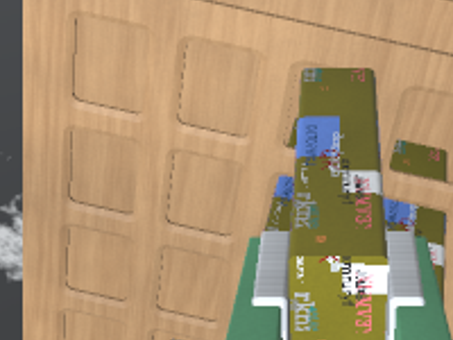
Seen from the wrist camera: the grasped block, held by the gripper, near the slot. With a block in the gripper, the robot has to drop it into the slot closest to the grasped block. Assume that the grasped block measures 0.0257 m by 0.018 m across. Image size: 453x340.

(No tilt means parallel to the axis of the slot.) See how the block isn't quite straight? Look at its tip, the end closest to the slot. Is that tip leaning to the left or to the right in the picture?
Left
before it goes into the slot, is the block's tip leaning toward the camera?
no
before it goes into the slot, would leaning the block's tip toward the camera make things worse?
no
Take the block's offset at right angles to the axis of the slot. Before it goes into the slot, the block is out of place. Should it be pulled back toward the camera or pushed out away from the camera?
Pushed out
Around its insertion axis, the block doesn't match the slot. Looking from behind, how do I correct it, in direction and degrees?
Clockwise by 10.4°
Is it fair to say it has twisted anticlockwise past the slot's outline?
Yes
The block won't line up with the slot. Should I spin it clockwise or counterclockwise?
Spin it 10.4° clockwise.
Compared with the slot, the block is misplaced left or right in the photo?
Right
